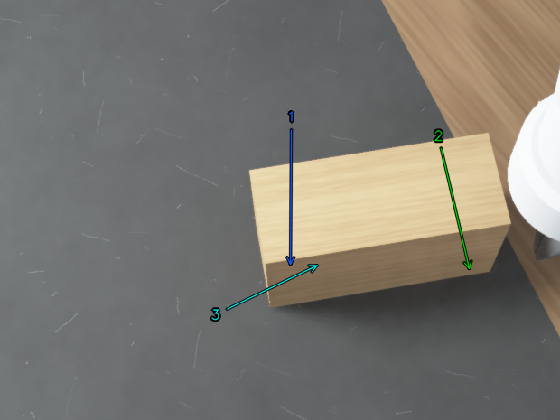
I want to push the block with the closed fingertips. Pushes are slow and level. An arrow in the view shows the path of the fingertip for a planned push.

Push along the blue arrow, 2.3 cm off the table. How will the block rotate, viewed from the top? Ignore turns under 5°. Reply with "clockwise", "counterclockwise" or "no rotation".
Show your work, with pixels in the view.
The push goes from [291, 129] to [290, 264].
In the view, it goes mostly down.
The center of mass is at [375, 223]. Projected to the push's height, it's at [374, 231].
The push's line passes left of the center of mass.
Pushing down, left of the center of mass, turns it counterclockwise.
Answer: counterclockwise
